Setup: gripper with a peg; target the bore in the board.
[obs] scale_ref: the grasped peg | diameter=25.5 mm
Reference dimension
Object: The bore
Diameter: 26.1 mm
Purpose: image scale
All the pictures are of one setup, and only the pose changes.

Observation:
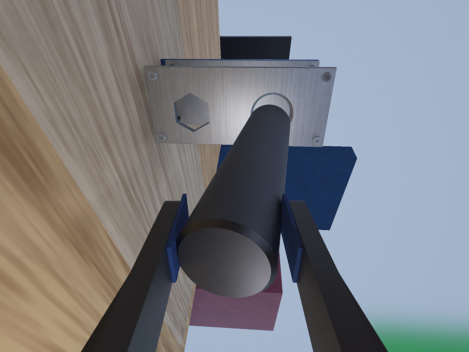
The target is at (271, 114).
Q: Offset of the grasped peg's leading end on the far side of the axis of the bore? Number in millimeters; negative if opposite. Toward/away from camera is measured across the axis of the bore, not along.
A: -1.3

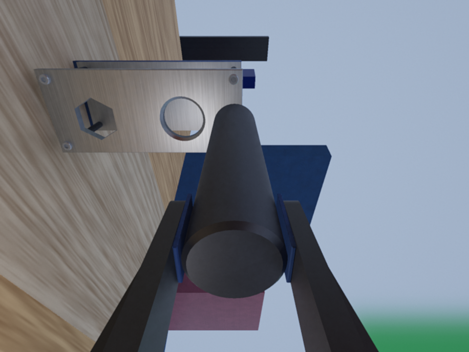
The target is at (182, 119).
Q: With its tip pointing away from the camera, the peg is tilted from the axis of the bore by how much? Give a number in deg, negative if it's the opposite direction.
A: 0
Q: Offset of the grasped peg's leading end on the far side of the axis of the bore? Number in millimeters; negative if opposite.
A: -11.5

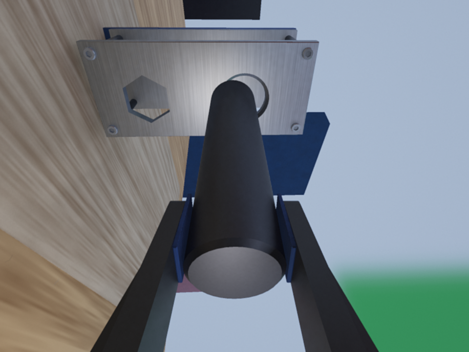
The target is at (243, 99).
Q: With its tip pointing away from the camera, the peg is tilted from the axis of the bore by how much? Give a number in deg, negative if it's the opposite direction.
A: -1

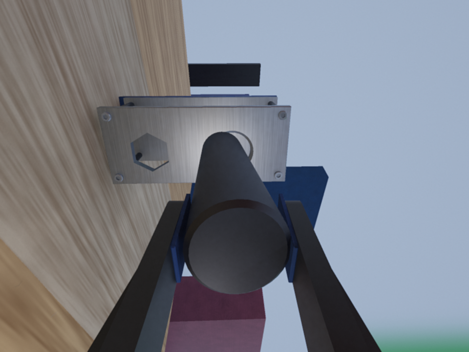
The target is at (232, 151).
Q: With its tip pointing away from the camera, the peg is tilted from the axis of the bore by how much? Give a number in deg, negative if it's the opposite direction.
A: 6
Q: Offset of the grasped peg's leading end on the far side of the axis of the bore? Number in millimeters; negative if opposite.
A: -4.6

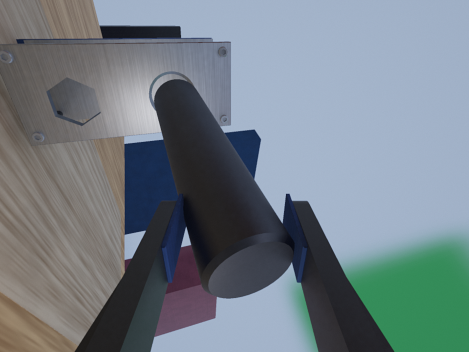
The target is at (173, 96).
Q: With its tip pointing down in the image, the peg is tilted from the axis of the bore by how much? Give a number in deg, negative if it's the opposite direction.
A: -8
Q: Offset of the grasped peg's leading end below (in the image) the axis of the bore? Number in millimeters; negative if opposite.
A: -2.0

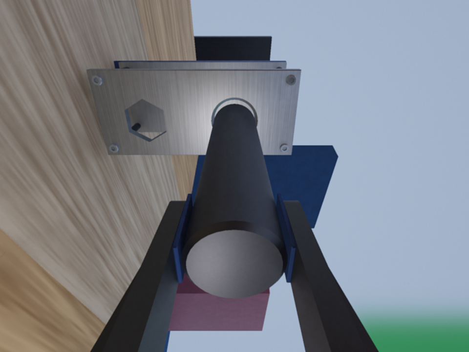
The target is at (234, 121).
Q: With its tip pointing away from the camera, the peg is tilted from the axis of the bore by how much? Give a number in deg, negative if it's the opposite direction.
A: 0
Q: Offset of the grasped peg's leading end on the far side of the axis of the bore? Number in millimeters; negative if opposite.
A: 0.0

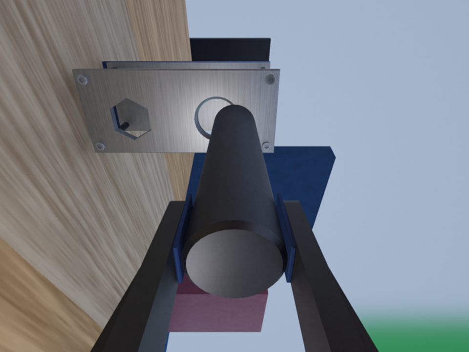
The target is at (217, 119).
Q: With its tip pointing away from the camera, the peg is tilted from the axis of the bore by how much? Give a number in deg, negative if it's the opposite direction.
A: 0

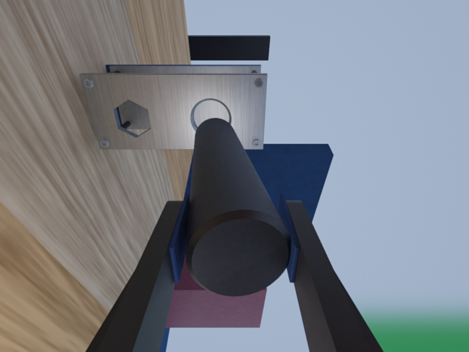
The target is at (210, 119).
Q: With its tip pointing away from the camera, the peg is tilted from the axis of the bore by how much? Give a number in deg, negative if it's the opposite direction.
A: 7
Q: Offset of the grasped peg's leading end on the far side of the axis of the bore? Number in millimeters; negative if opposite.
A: 2.2
